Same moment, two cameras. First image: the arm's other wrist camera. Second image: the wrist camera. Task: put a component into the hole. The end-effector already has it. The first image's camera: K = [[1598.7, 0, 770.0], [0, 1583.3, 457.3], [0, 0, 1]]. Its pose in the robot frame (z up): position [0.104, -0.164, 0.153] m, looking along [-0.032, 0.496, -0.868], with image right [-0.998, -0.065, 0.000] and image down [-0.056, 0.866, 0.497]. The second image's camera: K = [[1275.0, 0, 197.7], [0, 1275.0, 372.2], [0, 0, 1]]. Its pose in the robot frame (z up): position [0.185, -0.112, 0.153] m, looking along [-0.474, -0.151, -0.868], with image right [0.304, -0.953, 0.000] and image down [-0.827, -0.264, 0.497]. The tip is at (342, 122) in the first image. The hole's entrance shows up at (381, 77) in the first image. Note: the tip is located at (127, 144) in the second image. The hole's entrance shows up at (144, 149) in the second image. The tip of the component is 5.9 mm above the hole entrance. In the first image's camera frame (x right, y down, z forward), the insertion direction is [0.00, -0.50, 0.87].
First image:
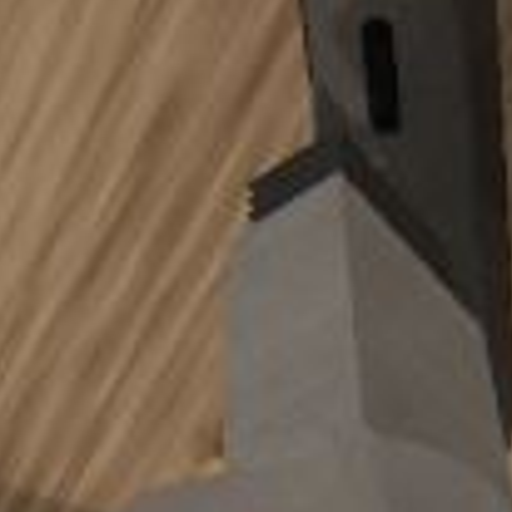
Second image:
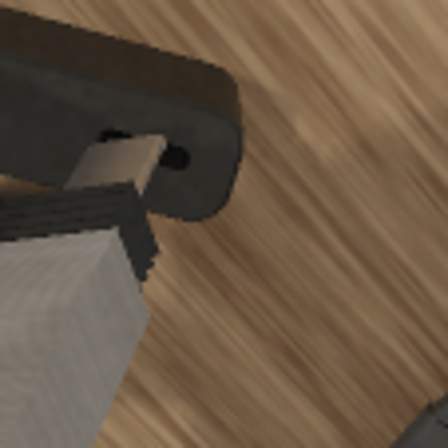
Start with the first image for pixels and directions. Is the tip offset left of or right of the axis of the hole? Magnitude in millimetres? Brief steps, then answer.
Tip at (342, 122), hole at (381, 77)
Gap along the axis ≈ 5.9 mm
Pushed straight in, it lands at (358, 101)
Its miss has a component of 25.9 px left
Scale that way ≈ 11.39 px/mm
Offset = 25.9 / 11.39 = 2.3 mm
Answer: 2.3 mm left
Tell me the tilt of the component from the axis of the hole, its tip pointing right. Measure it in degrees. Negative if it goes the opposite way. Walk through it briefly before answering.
Tip at (342, 122)
30 mm back along its center line: (362, 323)
If it were straight, that would be at (241, 257)
The difference has a component of 104.2 px right
At about 14.3 px/mm, that's 104.2 / 14.3 = 7.3 mm
Its tail end leans asin(7.3 / 30) = 14° that way, so its tip points left
Answer: -14
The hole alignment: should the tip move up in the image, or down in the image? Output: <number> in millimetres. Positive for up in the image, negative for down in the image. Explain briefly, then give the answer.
Tip at (342, 122), hole at (381, 77)
Gap along the axis ≈ 5.9 mm
Pushed straight in, it lands at (358, 101)
Its miss has a component of 24.0 px down in the image
Scale that way ≈ 11.18 px/mm
Offset = 24.0 / 11.18 = 2.1 mm
Answer: 2.1
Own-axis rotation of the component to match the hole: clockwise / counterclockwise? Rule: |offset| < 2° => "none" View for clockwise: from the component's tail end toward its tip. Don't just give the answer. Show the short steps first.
Across its tip, its midline runs from (336, 126) to (349, 117)
Matched to the hole, that would run from (334, 122) to (351, 121)
So it's rolled about 31° counterclockwise
Answer: clockwise
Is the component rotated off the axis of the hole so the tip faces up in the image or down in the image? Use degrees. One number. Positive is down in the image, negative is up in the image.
-11
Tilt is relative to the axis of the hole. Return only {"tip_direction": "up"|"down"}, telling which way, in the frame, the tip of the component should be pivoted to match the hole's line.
{"tip_direction": "down"}
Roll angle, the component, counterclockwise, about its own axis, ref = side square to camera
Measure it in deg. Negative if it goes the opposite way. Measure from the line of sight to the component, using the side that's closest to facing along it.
33
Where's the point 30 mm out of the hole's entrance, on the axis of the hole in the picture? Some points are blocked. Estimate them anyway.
(292, 198)
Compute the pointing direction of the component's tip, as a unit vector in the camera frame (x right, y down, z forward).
[-0.24, -0.64, 0.73]
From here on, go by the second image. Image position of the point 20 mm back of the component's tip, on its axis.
(69, 249)
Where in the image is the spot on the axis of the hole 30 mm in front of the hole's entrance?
(132, 261)
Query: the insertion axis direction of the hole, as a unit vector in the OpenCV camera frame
[0.00, -0.50, 0.87]
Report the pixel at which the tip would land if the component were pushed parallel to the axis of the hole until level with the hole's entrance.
(130, 126)
